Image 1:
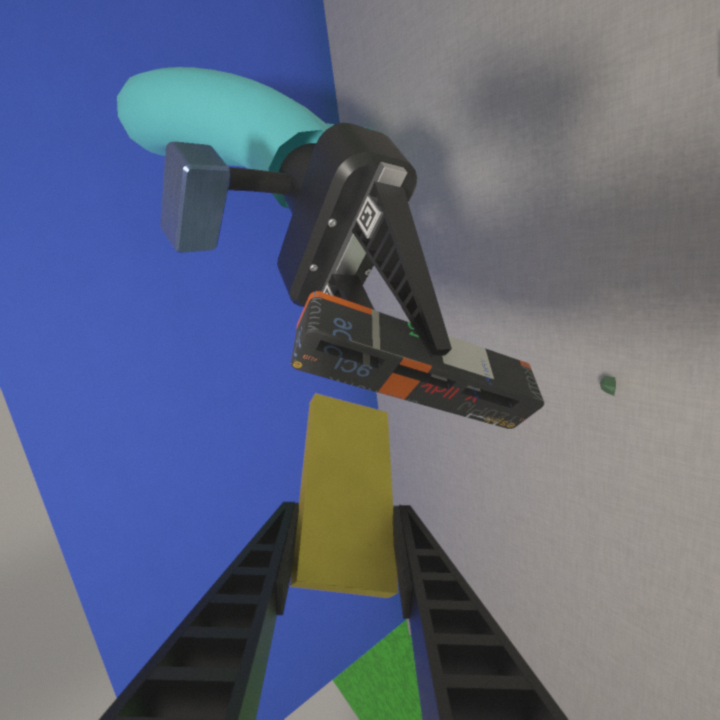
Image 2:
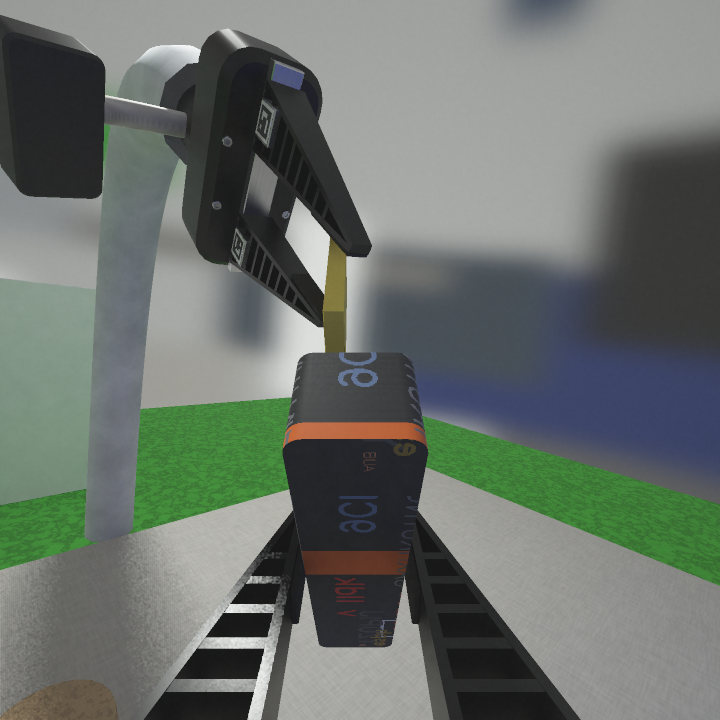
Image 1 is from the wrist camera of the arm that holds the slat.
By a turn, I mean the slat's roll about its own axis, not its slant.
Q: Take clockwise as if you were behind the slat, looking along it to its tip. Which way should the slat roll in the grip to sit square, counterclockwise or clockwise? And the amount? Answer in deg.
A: Counterclockwise, 21°

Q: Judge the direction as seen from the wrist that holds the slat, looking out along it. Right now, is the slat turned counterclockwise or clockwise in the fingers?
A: Clockwise

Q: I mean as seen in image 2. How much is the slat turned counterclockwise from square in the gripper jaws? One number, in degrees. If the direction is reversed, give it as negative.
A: 21

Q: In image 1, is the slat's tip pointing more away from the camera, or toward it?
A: Away
